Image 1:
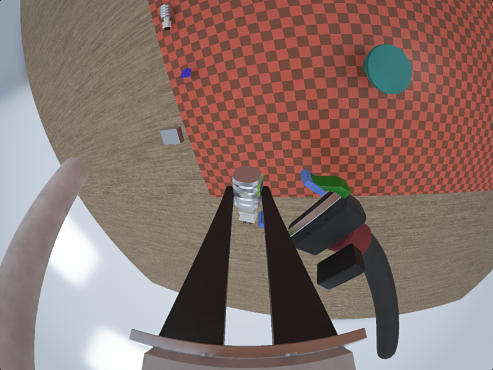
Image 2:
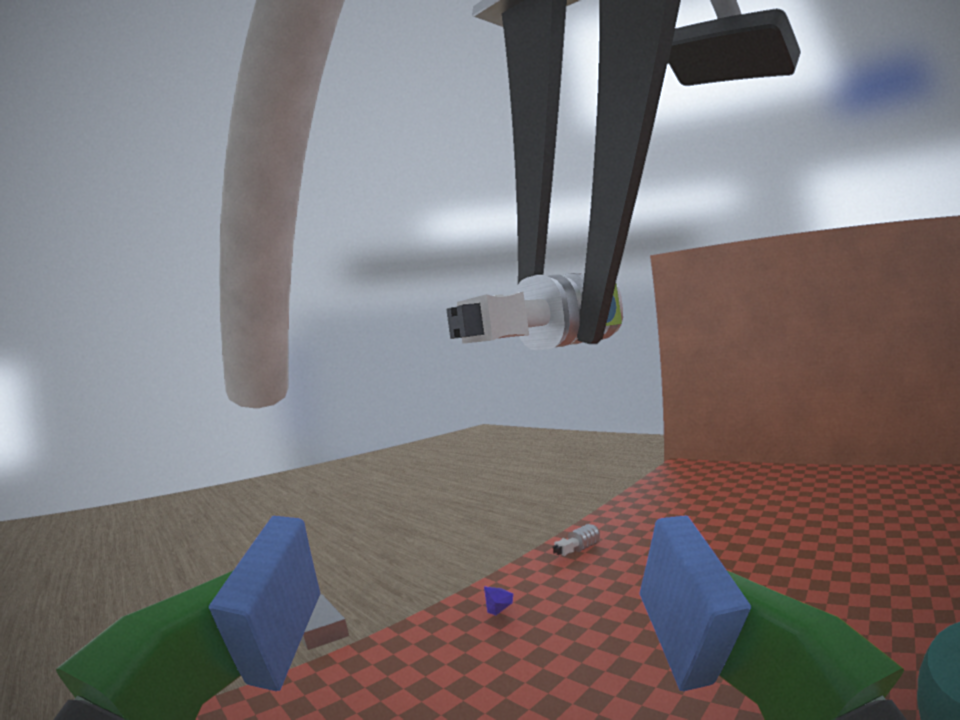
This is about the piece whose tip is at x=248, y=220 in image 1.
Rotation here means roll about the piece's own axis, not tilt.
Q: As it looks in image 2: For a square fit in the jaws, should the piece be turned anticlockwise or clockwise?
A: Clockwise
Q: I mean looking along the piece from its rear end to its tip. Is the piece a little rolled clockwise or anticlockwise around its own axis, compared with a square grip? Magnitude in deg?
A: Clockwise, 15.5°
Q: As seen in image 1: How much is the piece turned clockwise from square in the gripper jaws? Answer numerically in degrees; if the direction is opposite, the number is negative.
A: 15.5
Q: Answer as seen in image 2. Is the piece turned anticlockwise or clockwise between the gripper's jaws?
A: Anticlockwise
